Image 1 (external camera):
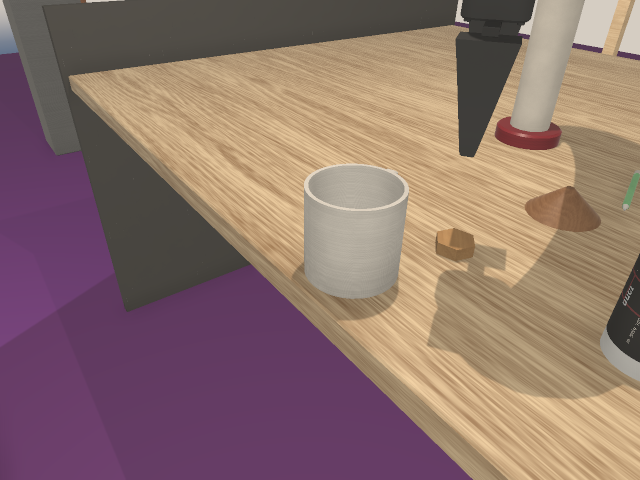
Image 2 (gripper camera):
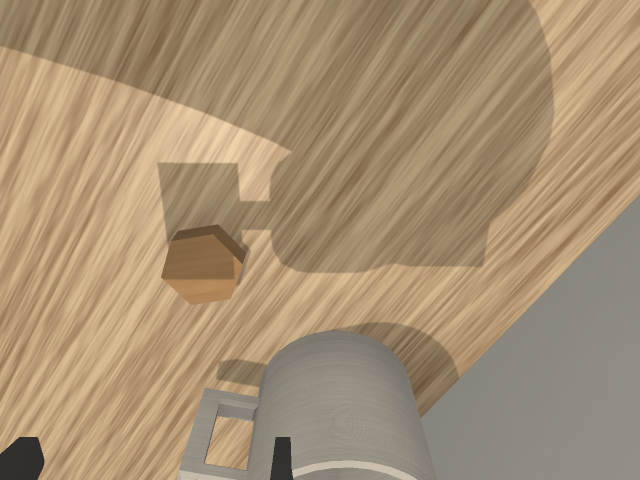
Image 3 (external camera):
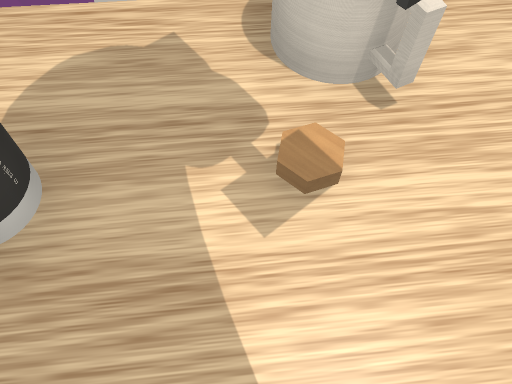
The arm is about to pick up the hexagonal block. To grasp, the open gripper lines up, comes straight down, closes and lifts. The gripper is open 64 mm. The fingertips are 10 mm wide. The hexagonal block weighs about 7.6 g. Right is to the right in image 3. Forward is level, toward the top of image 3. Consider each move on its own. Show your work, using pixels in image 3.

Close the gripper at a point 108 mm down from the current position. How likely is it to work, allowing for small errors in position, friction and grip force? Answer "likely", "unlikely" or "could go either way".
Open fingertips: (264, 108) and (343, 180)
Their height above the table: 6 mm
Way in: clear.
The fingers overlap it by 7 mm from their tips.
Width at the pads: 36 mm
Once gripped, the pads press on it about 10° from head-on.
Weight: about 7.6 g
Center of mass: (310, 157), 4 mm horizontally from the middle of where it's gripped
The pads can hold that.
Answer: likely

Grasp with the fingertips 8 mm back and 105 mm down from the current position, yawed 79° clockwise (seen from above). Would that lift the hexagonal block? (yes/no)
Open fingertips: (266, 190) and (336, 116)
Their height above the table: 9 mm
Way in: clear.
The fingers overlap it by 4 mm from their tips.
Width at the pads: 33 mm
Once gripped, the pads press on it head-on.
Weight: about 7.6 g
Center of mass: (310, 157), 4 mm horizontally from the middle of where it's gripped
The pads can hold that.
Answer: yes
